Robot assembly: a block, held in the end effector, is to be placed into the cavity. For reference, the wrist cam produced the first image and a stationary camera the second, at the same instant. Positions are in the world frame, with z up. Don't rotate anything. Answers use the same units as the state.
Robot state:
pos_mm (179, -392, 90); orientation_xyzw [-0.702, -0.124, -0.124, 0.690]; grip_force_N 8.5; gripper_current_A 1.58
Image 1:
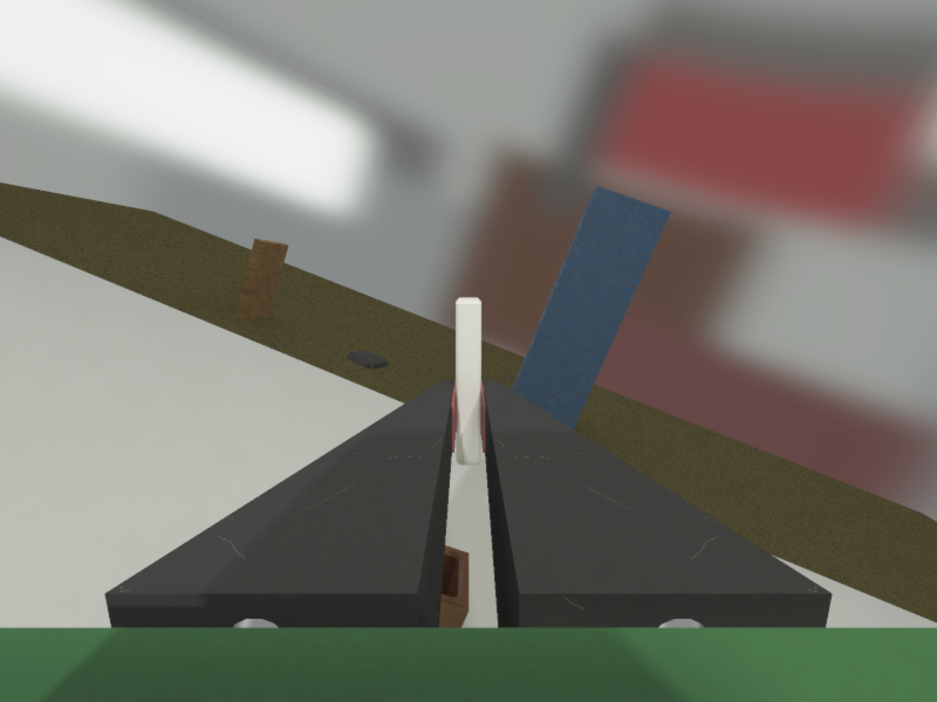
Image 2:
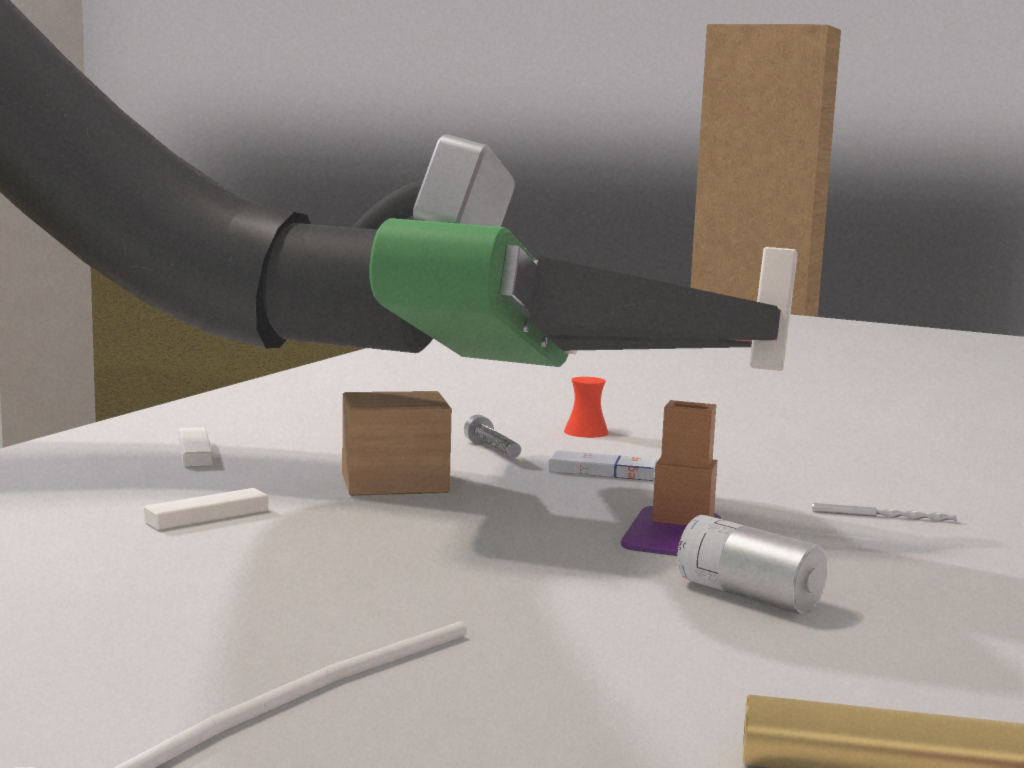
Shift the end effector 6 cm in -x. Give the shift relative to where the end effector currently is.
(-60, 0, 0)
